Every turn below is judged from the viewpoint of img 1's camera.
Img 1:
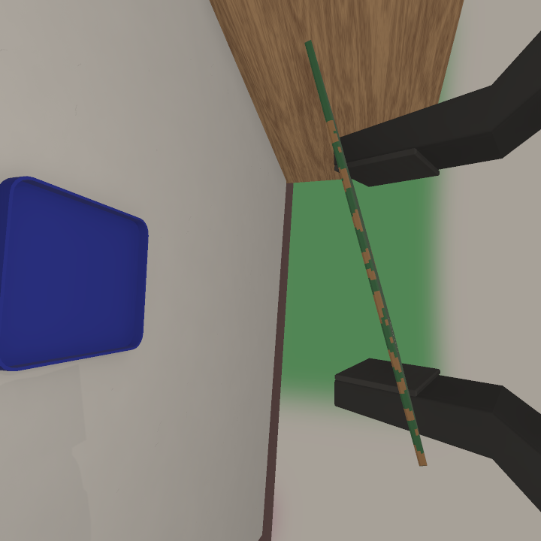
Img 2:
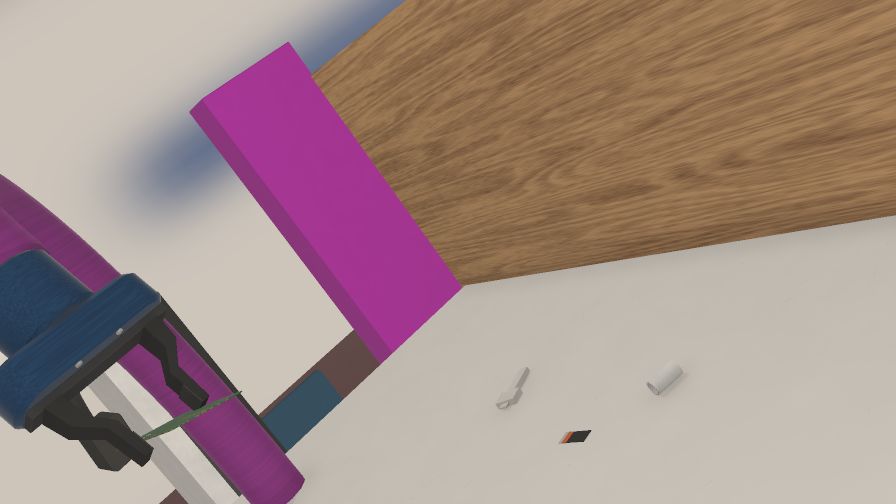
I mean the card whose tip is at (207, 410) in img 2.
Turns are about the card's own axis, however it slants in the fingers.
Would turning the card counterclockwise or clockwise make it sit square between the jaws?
Clockwise
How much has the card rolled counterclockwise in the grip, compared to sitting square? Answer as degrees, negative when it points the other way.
15
